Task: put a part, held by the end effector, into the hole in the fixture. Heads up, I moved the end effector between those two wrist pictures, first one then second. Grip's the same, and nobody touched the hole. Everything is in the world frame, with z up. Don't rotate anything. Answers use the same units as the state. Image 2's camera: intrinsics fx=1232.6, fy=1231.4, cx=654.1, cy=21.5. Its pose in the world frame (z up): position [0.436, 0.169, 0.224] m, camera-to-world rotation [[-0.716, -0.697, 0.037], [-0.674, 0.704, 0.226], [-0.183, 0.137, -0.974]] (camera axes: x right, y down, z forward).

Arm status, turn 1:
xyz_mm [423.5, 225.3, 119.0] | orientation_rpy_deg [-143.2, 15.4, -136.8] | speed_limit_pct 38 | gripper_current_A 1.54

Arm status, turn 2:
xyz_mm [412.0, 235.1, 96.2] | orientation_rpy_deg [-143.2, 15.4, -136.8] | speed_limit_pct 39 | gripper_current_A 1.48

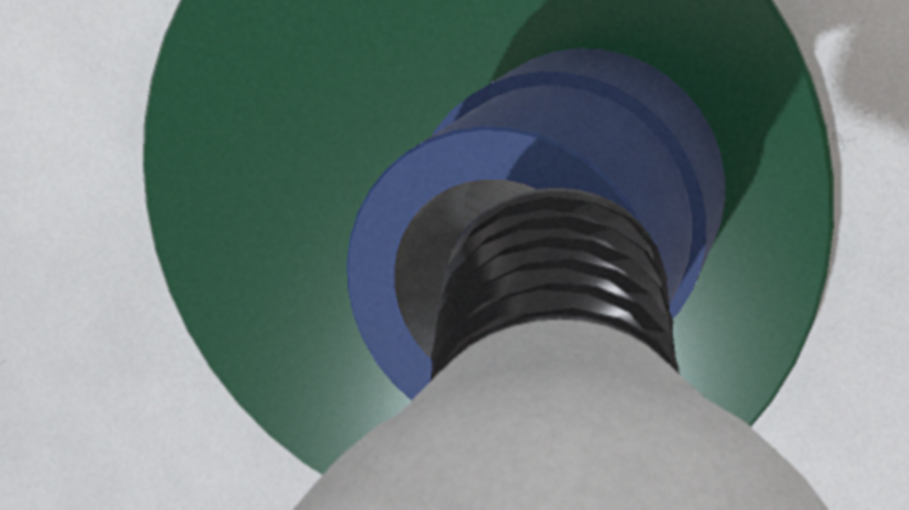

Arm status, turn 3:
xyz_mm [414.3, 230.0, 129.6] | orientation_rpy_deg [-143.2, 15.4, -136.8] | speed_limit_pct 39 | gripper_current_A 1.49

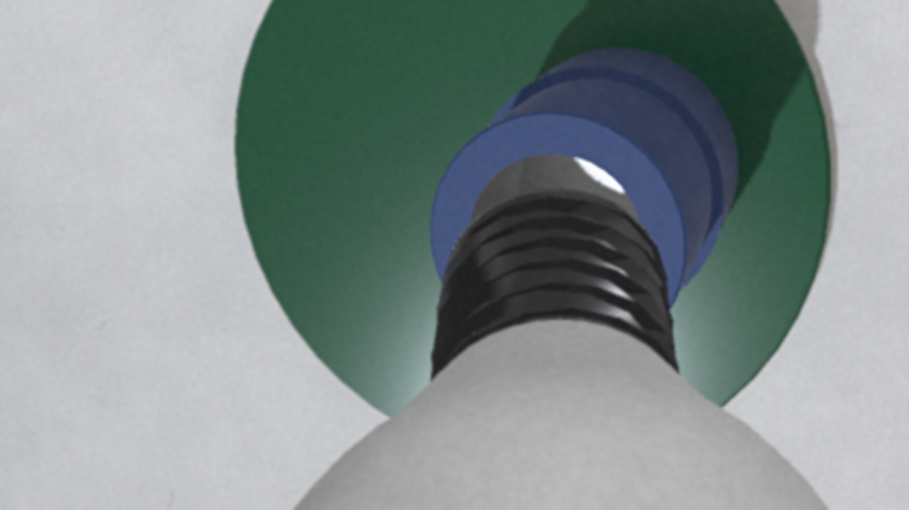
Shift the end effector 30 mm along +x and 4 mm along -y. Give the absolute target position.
[444.3, 226.0, 129.6]
